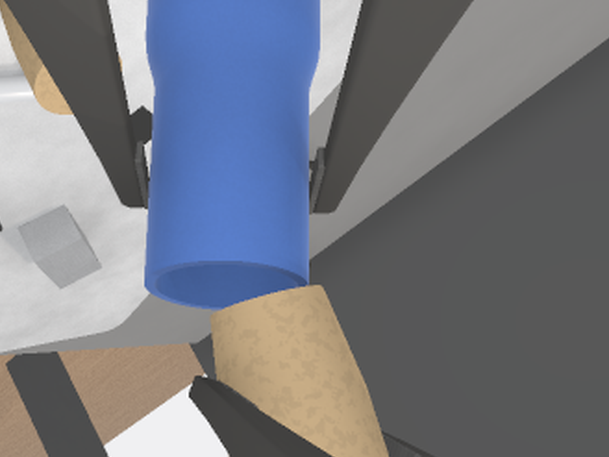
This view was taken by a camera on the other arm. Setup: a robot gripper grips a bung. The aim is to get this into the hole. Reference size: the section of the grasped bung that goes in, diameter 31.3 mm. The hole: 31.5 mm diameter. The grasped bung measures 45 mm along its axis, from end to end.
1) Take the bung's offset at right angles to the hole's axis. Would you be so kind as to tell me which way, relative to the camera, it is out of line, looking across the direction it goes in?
Toward the camera
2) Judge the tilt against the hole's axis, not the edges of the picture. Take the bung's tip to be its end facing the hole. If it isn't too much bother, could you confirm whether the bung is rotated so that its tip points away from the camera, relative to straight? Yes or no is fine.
No
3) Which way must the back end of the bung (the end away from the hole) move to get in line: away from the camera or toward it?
Toward it
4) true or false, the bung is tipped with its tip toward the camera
true
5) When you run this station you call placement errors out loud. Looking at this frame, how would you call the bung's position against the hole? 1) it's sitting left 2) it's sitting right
2
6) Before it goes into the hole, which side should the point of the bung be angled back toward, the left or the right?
It should be angled back toward the right.
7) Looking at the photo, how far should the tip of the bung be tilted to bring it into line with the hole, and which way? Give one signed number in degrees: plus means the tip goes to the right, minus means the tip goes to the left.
16°
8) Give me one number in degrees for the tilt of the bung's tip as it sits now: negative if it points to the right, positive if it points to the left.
+16°
